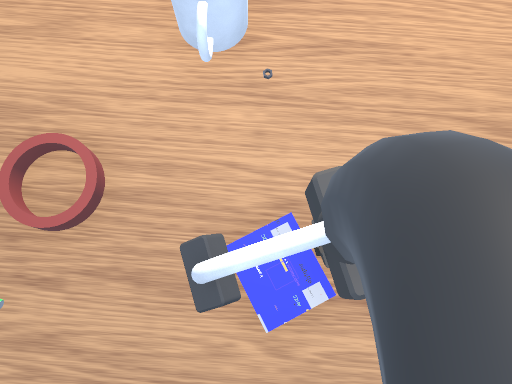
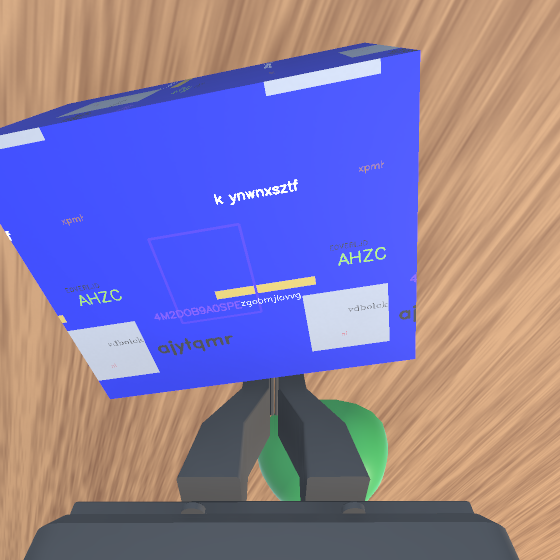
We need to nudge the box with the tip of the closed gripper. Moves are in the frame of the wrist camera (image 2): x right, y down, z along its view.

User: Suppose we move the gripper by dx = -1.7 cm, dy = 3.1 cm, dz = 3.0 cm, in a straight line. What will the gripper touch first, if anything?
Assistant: Nothing
